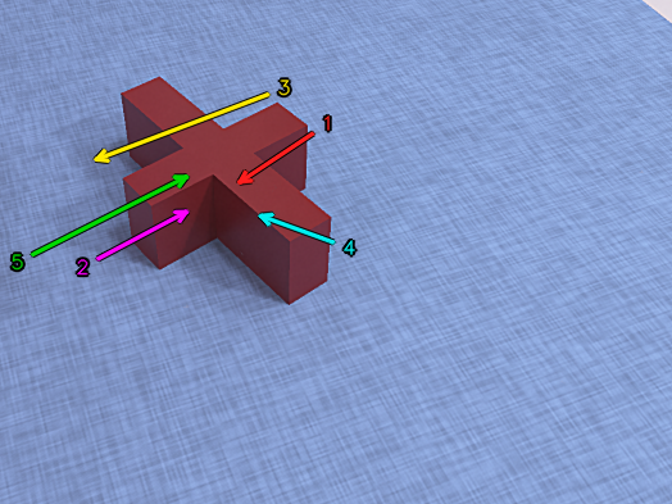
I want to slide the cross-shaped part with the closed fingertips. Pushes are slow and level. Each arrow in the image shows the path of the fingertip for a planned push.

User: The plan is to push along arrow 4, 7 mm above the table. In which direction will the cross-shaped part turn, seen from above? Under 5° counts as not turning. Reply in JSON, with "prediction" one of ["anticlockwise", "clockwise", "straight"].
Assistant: {"prediction": "clockwise"}
